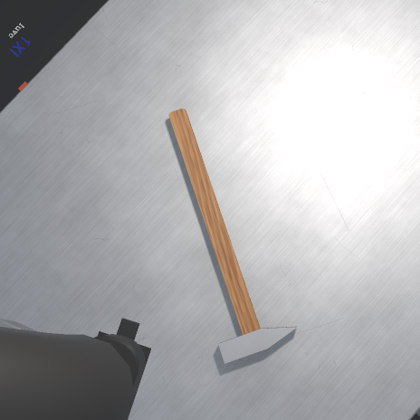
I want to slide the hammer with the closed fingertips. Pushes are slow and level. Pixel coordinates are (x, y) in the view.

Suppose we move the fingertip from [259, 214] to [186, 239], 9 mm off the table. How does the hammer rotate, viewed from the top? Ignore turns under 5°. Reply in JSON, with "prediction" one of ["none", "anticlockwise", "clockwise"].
{"prediction": "anticlockwise"}

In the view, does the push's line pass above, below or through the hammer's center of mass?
Above it

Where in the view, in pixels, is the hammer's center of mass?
[245, 321]

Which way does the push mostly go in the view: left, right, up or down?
left
